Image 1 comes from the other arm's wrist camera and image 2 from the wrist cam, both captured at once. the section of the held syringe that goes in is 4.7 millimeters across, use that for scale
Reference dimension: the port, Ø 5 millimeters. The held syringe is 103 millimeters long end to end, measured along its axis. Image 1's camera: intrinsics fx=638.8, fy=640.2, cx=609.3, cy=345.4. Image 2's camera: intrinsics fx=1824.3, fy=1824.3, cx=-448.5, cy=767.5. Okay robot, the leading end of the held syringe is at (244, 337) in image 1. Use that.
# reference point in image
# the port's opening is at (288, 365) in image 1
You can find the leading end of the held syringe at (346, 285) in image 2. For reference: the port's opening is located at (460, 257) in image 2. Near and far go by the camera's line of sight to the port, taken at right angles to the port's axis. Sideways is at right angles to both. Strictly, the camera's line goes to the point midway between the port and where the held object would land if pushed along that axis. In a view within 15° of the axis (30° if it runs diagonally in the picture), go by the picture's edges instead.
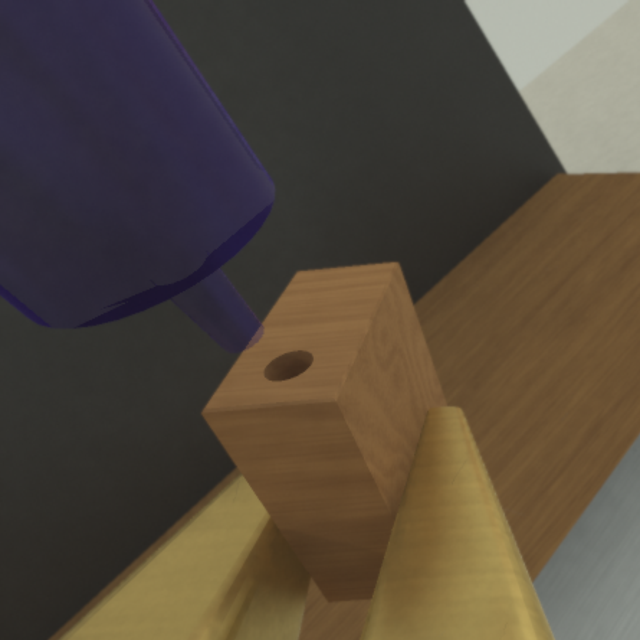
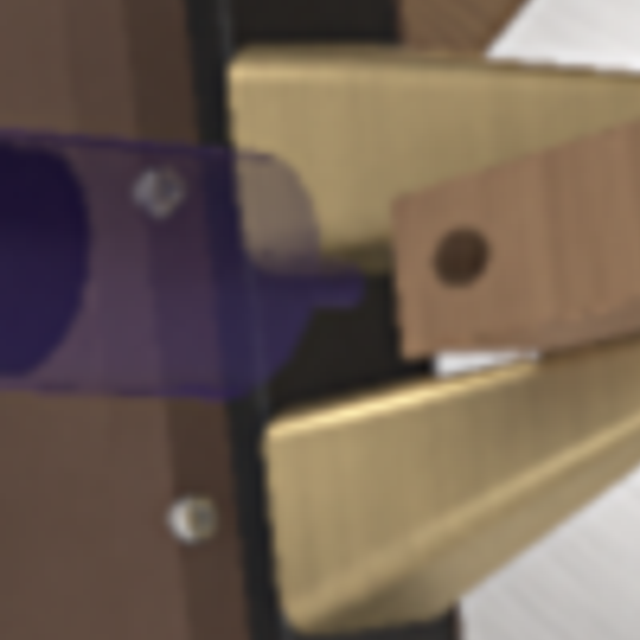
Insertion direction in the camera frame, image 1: [0.09, 0.78, 0.61]
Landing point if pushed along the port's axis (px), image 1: (278, 399)
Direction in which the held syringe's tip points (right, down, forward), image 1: [0.18, 0.65, 0.74]
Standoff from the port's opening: 8 mm
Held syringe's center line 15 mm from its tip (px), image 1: (122, 202)
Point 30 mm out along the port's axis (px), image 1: (131, 63)
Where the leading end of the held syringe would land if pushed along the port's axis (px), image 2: (403, 285)
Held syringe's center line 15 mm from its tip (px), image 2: (200, 275)
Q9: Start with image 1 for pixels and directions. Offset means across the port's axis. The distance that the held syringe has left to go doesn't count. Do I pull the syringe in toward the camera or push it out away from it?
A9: Push it out away from the camera, 5 mm.
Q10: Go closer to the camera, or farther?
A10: Farther.
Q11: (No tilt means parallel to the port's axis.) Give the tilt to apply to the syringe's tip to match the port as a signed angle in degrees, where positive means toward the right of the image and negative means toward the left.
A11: -10°
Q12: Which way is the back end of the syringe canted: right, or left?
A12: It's canted left.
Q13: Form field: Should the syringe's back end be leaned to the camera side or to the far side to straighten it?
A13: The back end should be leaned 5° to the far side.
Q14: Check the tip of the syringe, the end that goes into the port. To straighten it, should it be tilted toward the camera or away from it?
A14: Toward the camera
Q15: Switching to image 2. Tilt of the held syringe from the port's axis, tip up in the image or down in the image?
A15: Down
